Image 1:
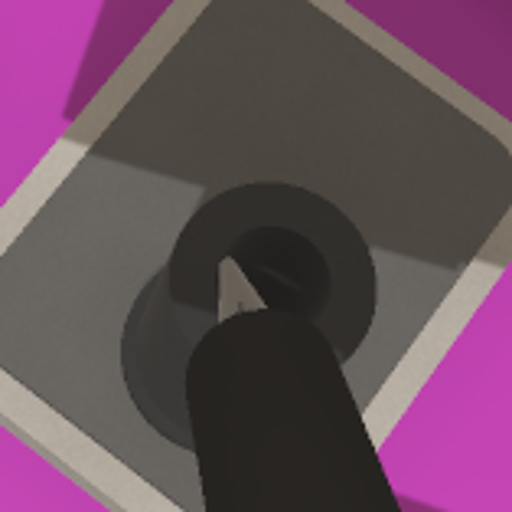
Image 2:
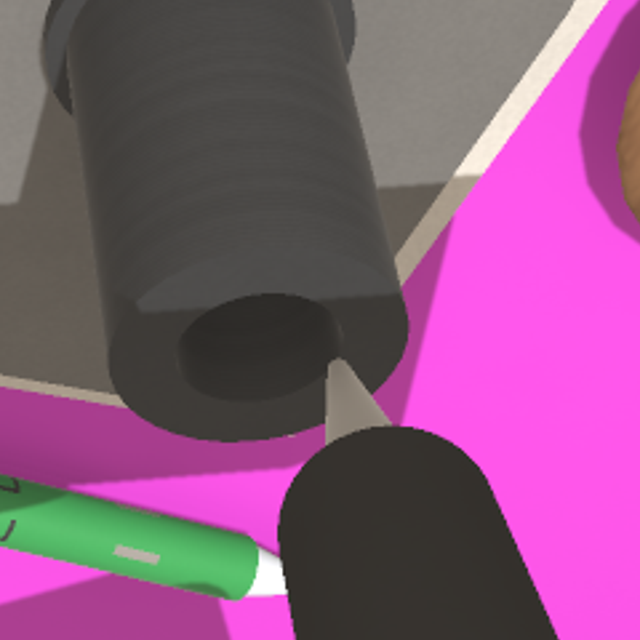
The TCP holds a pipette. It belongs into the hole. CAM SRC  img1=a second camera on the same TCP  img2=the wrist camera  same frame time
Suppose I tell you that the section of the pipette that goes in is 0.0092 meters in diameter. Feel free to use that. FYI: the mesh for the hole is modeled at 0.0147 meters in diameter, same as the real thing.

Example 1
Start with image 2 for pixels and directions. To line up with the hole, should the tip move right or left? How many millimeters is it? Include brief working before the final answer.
Tip at (338, 369), hole at (259, 349)
Gap along the axis ≈ 3.4 mm
Pushed straight in, it lands at (331, 339)
Its miss has a component of 73.3 px right
Scale that way ≈ 11.49 px/mm
Offset = 73.3 / 11.49 = 6.4 mm
Answer: Left, 6.4 mm
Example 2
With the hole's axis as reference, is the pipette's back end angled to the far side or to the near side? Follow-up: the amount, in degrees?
Near side, 34 degrees
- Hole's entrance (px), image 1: (273, 282)
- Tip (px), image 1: (228, 264)
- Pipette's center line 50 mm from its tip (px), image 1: (275, 428)
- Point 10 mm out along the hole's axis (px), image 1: (289, 260)
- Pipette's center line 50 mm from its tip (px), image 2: (408, 594)
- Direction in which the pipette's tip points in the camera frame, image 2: [-0.01, -0.28, 0.96]
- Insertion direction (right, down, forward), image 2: [-0.11, -0.76, 0.64]
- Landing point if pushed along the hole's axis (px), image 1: (223, 272)
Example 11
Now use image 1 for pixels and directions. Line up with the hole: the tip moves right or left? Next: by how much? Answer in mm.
Right, 6.3 mm
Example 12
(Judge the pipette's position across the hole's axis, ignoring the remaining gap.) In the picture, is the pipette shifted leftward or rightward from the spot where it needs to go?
It's shifted leftward.
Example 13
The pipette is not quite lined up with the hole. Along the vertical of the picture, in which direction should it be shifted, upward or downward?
Downward
